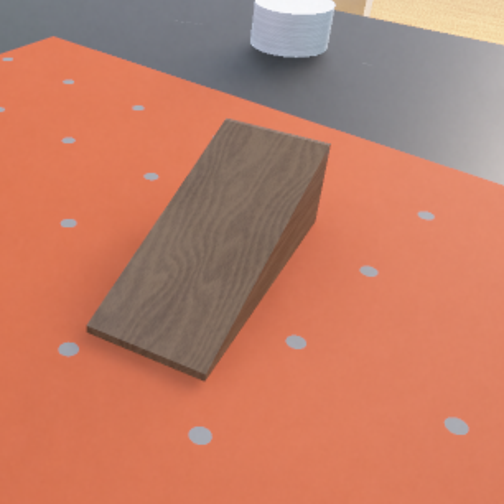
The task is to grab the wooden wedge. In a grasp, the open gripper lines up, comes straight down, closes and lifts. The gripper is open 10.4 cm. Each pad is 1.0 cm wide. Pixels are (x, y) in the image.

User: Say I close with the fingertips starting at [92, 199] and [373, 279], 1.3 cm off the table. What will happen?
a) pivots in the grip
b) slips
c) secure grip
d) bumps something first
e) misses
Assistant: c
